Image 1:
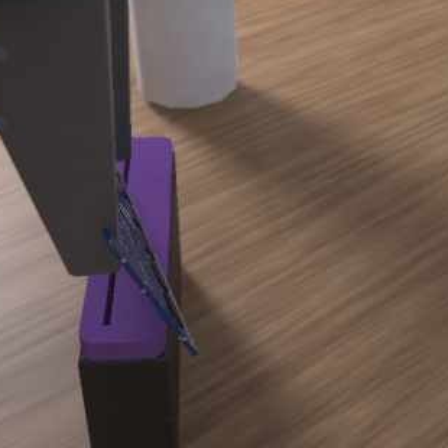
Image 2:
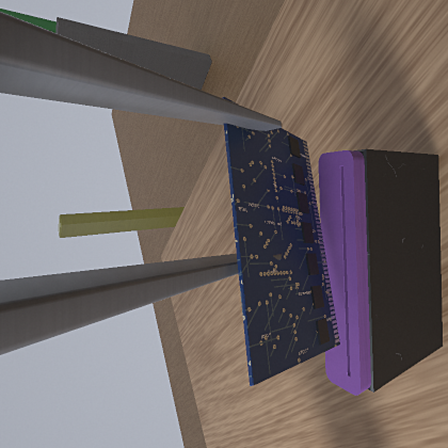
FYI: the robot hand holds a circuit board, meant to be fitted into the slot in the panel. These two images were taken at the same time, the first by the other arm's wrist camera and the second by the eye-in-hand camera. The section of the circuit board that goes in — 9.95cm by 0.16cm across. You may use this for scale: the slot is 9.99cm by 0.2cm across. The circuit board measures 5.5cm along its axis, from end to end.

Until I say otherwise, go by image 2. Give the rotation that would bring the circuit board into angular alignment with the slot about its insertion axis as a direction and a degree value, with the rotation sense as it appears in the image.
clockwise 18 deg

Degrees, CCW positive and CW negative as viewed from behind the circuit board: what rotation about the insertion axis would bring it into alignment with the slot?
-18°

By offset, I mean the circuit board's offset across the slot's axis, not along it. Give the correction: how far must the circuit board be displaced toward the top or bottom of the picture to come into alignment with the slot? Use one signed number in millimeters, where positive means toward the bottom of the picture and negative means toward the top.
+19 mm

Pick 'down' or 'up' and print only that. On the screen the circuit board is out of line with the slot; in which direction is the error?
up

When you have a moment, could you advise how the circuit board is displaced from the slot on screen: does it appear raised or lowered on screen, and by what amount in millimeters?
Raised, 19 mm

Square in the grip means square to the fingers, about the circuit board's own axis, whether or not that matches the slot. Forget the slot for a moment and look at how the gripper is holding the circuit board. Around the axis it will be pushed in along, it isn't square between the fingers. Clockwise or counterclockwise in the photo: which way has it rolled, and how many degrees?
counterclockwise, 16 degrees

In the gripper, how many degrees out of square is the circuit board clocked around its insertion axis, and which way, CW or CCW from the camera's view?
16° CCW

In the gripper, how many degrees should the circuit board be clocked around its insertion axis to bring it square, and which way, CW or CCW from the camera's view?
16° CW

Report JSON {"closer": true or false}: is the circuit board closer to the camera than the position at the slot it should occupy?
{"closer": false}

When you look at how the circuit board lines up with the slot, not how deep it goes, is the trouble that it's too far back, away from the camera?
Yes

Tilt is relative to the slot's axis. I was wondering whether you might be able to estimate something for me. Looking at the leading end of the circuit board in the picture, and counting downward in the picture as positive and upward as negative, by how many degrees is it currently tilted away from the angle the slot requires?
+7°

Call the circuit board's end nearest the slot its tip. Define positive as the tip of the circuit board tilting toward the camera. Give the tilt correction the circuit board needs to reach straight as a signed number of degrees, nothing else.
23
